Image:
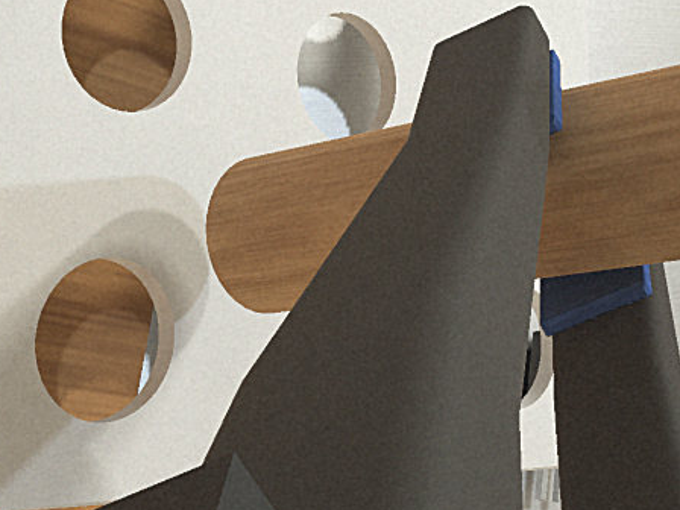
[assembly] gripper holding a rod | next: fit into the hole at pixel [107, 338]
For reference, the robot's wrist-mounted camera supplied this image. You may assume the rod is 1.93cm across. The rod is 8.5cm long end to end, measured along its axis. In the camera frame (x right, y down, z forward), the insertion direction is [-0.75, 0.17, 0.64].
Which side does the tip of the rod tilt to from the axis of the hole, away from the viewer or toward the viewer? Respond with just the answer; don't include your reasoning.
toward

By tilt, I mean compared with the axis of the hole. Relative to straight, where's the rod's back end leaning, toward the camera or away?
It's leaning away from the camera.

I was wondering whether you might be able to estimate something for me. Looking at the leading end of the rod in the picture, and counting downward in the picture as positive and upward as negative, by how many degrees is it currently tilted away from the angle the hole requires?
+4°

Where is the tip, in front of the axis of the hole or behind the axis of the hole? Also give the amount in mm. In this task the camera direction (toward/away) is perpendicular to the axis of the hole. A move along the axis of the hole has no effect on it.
behind, 13.3 mm

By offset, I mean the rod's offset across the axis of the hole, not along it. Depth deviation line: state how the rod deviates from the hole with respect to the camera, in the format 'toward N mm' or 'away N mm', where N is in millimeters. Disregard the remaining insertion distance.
away 13.3 mm
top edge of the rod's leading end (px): [259, 156]
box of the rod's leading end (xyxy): [206, 156, 318, 313]
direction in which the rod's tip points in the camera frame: [-0.80, 0.22, 0.55]
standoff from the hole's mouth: 13.7 mm
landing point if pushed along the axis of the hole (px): [197, 239]
